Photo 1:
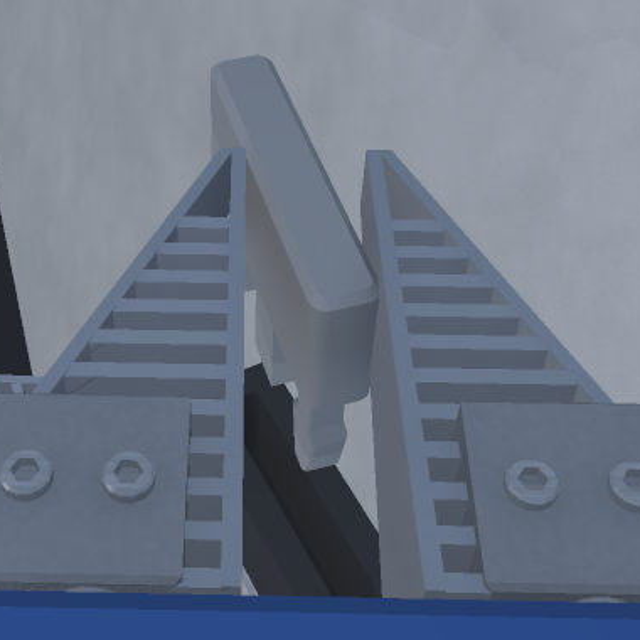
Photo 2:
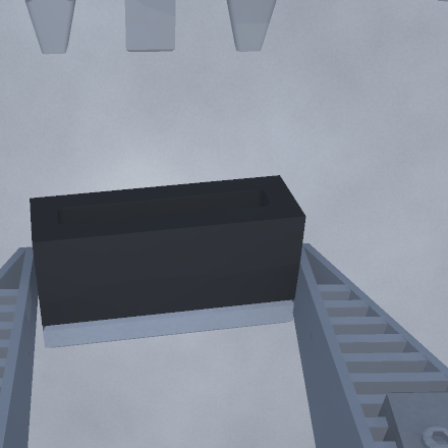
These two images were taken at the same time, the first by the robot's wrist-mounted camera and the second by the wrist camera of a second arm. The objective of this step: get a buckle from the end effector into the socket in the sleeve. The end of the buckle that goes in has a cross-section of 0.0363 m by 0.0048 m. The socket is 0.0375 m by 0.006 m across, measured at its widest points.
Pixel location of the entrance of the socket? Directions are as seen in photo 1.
(295, 493)
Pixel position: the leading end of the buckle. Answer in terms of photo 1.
(280, 362)
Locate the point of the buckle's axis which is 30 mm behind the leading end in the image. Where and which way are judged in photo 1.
(287, 198)
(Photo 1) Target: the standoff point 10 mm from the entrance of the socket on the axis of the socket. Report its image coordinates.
(297, 454)
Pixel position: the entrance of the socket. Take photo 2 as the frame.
(163, 206)
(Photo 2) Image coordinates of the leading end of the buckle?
(150, 47)
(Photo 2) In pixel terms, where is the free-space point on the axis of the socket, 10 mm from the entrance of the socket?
(163, 155)
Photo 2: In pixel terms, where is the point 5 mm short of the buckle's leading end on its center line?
(150, 13)
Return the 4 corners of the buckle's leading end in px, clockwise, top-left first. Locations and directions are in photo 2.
(45, 43), (258, 40), (261, 51), (41, 54)
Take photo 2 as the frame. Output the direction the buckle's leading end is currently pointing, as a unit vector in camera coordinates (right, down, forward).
[0.03, 0.82, 0.58]
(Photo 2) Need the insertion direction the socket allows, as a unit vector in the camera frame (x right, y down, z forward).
[0.03, 0.82, 0.58]
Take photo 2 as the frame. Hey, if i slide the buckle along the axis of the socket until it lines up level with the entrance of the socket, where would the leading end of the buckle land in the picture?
(152, 213)
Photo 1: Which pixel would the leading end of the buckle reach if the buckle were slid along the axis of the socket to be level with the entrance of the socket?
(276, 486)
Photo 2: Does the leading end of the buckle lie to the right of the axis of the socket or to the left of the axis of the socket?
left
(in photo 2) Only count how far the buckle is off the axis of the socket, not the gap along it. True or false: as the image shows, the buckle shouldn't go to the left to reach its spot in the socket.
True
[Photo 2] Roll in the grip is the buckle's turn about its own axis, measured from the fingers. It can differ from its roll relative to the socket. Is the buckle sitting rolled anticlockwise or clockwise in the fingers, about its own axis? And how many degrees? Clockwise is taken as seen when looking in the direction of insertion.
anticlockwise, 17 degrees
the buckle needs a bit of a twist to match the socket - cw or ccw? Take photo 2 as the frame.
ccw
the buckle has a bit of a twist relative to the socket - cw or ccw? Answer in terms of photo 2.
cw
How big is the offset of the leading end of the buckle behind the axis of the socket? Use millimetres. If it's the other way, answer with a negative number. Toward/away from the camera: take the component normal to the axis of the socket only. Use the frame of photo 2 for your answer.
-2.3
